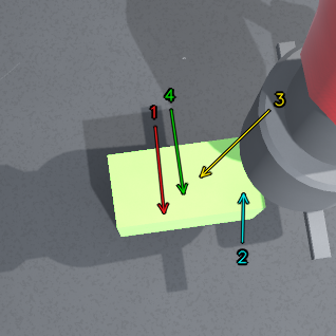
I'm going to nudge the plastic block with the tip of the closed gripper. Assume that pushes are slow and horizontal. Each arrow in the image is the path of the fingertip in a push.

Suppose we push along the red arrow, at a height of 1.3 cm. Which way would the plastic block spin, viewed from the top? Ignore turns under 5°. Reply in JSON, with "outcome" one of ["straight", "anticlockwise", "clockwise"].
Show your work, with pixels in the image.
The push goes from (155, 126) to (164, 212).
In the image, it goes mostly down.
The center of mass is at (183, 188).
The push's line passes left of the center of mass.
Pushing down, left of the center of mass, turns it counterclockwise.
Answer: {"outcome": "anticlockwise"}
